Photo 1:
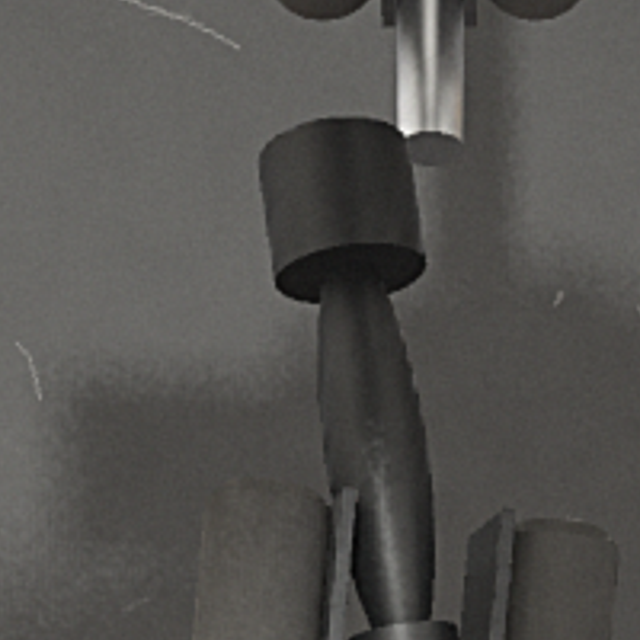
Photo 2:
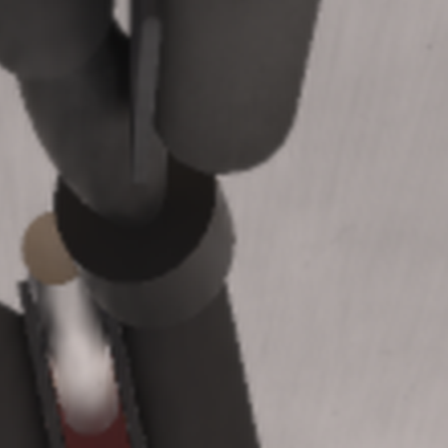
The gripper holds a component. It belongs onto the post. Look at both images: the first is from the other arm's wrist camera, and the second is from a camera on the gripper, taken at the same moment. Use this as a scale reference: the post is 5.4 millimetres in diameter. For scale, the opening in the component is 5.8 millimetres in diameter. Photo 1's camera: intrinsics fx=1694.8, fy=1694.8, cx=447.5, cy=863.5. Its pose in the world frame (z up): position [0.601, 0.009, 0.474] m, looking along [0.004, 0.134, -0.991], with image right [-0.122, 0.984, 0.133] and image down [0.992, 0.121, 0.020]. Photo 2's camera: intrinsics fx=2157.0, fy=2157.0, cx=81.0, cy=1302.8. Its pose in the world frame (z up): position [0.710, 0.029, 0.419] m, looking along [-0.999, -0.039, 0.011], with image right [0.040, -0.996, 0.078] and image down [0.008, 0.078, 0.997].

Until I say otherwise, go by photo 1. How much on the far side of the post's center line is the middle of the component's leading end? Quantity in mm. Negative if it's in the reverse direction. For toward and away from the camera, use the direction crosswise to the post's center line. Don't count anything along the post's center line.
-2.1
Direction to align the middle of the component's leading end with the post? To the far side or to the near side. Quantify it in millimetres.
Far side, 2.1 mm
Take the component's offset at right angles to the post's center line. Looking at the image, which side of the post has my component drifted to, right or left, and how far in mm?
Left, 7.5 mm
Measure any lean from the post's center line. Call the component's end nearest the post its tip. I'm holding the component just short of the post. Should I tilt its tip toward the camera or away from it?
Away from the camera.
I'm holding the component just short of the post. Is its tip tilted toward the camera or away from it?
Toward the camera.
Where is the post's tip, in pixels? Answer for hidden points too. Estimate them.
x=430, y=148
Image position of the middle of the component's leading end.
x=333, y=151
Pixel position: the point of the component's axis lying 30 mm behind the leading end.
x=388, y=535
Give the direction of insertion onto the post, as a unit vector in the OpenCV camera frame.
[-0.01, -1.00, 0.09]
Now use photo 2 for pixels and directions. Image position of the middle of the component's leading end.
x=158, y=248
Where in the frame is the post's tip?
x=56, y=248
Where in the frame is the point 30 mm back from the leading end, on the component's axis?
x=72, y=64
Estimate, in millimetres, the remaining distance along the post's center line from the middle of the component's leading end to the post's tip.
1.5 mm
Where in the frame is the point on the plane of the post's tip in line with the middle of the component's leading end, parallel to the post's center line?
x=158, y=255
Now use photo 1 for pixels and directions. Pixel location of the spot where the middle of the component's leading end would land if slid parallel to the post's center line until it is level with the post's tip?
x=333, y=133
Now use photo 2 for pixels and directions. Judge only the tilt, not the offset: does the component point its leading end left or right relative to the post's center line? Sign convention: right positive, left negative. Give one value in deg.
8
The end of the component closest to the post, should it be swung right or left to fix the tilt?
It should be swung left.
